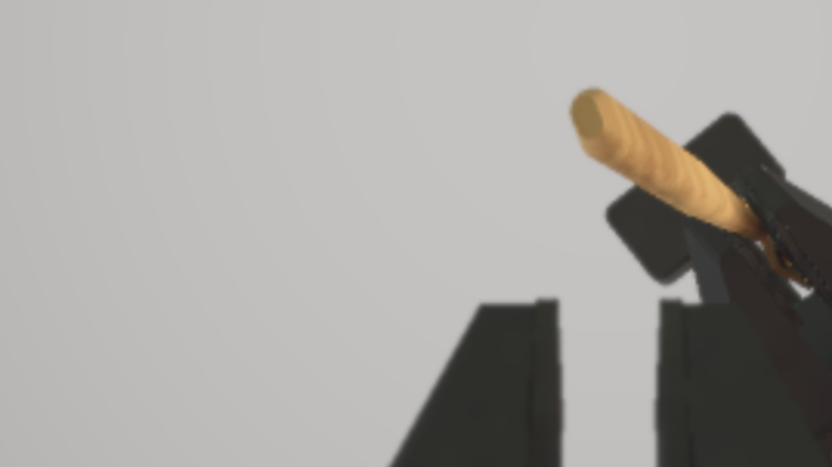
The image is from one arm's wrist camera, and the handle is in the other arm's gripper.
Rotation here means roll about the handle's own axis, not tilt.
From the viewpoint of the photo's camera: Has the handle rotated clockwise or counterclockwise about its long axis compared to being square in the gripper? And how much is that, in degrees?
16 deg clockwise
